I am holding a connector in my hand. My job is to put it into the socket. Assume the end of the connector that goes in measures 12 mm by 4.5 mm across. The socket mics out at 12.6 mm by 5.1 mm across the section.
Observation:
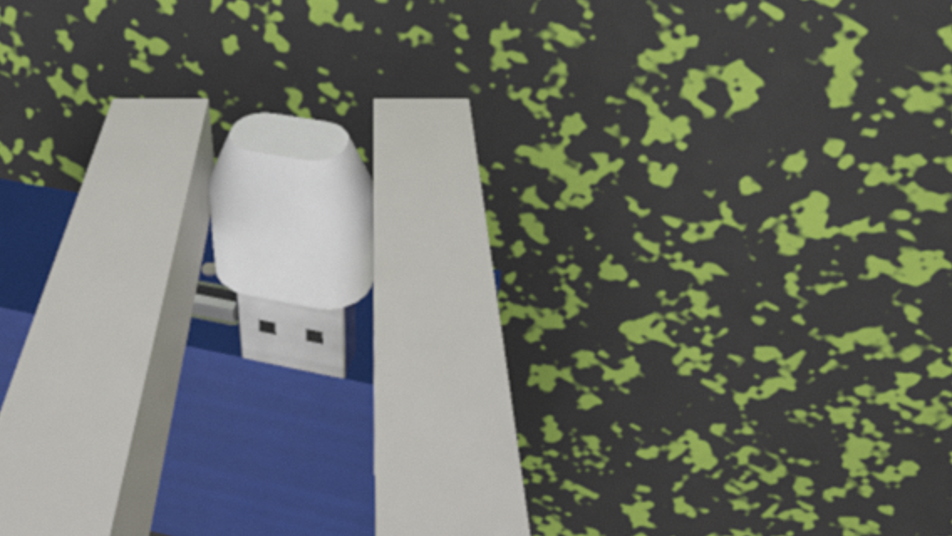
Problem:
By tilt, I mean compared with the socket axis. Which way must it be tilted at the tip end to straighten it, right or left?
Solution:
left

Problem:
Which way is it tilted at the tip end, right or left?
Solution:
right

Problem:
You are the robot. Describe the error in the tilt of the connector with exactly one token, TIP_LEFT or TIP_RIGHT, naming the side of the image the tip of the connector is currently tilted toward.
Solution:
TIP_RIGHT

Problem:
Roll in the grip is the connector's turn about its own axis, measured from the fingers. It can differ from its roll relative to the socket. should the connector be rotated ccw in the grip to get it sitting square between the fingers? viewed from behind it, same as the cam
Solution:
yes

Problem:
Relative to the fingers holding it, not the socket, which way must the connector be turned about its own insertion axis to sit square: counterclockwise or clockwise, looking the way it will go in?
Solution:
Counterclockwise

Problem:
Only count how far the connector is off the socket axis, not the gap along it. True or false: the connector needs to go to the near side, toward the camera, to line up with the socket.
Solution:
False

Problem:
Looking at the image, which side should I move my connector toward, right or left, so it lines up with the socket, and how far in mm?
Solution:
Left, 11.9 mm

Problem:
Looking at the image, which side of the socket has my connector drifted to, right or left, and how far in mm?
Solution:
Right, 11.9 mm

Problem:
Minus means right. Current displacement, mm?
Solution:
-11.9 mm
